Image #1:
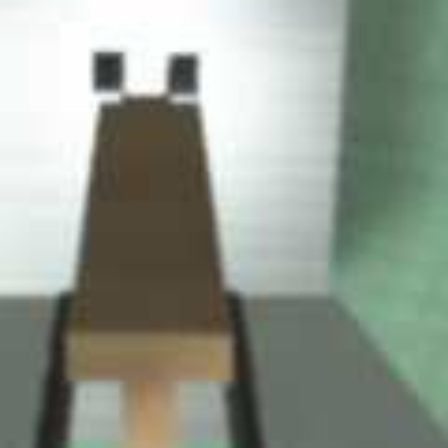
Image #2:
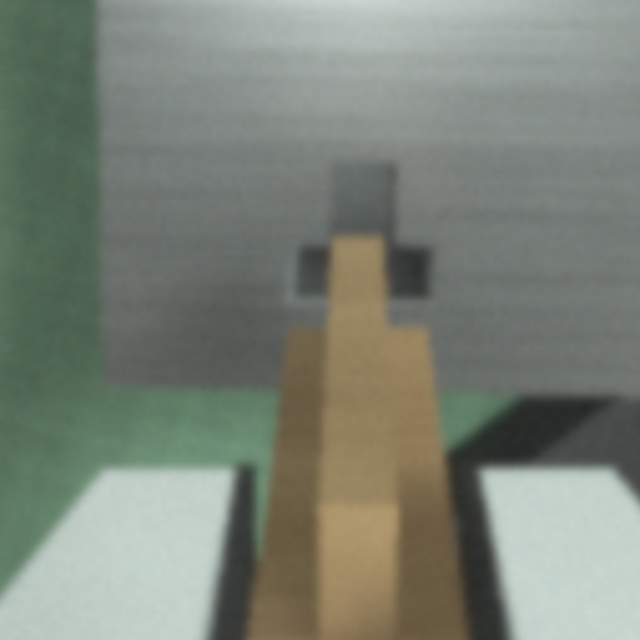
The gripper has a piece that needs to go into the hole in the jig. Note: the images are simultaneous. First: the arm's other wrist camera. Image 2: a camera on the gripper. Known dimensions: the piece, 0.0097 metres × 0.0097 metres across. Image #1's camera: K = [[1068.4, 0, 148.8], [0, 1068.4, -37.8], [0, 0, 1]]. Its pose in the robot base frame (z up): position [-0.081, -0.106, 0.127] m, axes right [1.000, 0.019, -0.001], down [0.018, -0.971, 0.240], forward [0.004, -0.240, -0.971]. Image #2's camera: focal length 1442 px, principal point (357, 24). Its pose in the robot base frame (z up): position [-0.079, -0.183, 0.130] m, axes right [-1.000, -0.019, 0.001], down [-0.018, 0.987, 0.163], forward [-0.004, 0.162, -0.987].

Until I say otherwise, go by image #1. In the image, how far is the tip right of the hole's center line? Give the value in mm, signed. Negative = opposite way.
0.4
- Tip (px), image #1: (149, 148)
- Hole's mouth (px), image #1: (145, 102)
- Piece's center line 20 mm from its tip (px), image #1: (149, 256)
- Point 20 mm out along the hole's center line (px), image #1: (144, 185)
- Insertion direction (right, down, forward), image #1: [0.00, -0.24, 0.97]
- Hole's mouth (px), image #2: (363, 234)
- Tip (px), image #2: (357, 304)
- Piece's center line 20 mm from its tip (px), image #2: (357, 430)
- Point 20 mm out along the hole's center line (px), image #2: (364, 327)
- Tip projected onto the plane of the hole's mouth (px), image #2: (357, 243)
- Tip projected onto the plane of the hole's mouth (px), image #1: (149, 95)
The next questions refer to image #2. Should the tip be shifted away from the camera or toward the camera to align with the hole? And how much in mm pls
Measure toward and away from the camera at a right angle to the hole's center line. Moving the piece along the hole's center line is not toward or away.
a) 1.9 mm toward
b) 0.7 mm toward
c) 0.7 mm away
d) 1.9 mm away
b
